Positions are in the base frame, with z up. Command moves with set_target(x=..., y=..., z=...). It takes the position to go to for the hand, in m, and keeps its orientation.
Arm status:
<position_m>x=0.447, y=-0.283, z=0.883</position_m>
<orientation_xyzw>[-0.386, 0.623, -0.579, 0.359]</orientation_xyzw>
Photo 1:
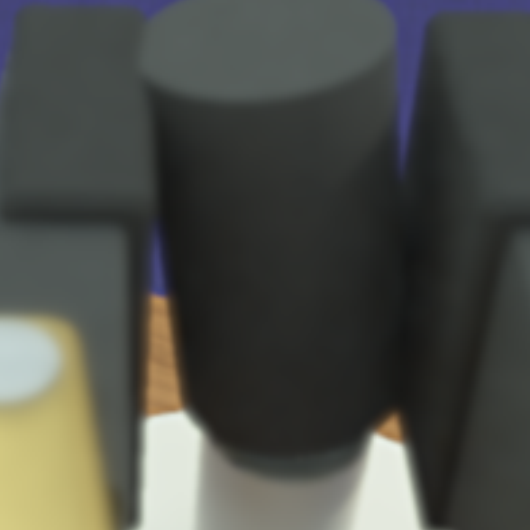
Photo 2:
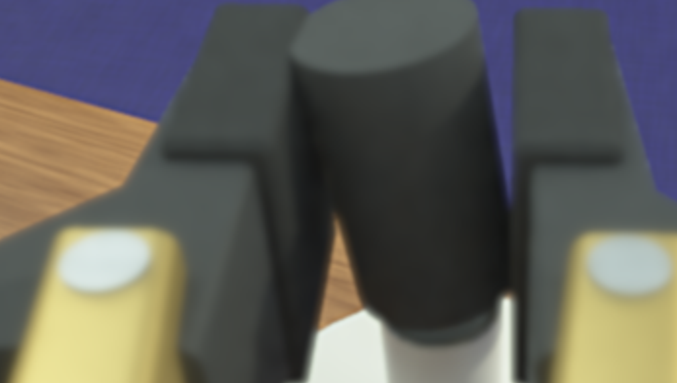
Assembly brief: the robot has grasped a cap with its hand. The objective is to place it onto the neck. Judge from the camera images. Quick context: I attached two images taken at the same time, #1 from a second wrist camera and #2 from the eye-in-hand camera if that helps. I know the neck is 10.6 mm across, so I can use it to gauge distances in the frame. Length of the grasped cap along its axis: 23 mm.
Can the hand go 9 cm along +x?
set_target(x=0.537, y=-0.283, z=0.883)
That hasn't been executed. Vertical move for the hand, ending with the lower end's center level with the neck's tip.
set_target(x=0.447, y=-0.283, z=0.880)
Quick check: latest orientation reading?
[-0.386, 0.623, -0.579, 0.359]
